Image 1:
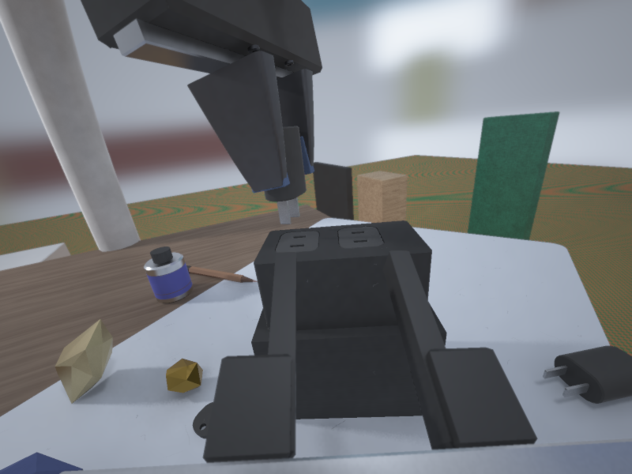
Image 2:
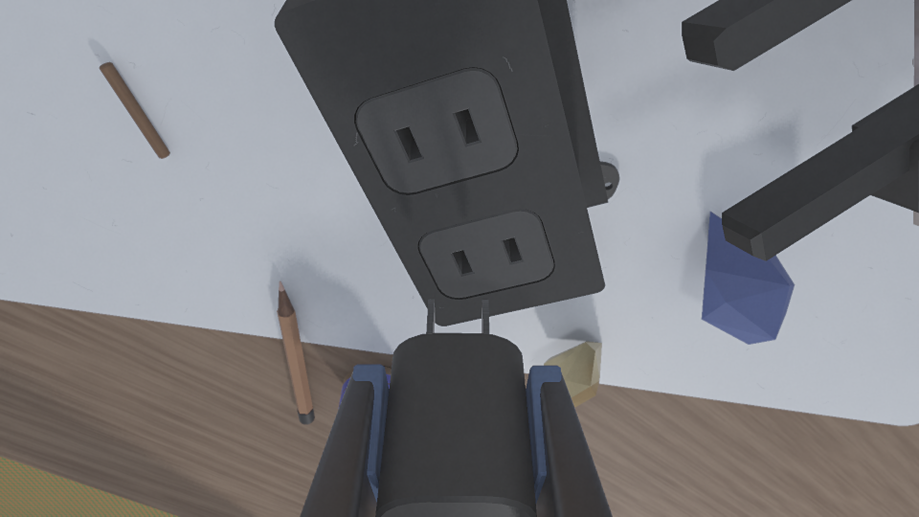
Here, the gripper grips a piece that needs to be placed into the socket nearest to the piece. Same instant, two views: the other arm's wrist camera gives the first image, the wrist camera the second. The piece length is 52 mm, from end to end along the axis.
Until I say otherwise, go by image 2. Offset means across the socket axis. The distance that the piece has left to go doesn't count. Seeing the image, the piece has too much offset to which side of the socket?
The left
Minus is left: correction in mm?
7.3 mm
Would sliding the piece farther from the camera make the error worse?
Yes
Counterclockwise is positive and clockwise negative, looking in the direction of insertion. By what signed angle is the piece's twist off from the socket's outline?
-19°
